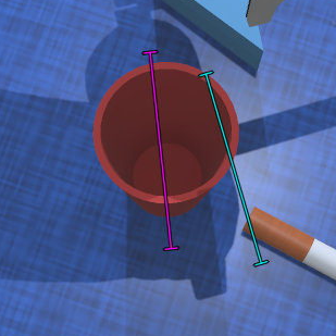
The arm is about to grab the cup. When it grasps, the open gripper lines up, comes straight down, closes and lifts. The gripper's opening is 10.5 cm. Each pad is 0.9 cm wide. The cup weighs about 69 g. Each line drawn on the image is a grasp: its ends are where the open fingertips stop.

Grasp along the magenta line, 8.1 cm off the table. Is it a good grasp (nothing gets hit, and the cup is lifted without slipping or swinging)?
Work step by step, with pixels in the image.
Open fingertips: (150, 52) and (171, 248)
Way in: clear.
The fingers overlap it by 3.2 cm from their tips.
Width at the pads: 6.7 cm
Once gripped, the pads press on it about 5° from head-on.
Weight: about 69 g
Center of mass: (166, 158), 0.3 cm horizontally from the middle of where it's gripped
The pads can hold that.
Answer: Yes.
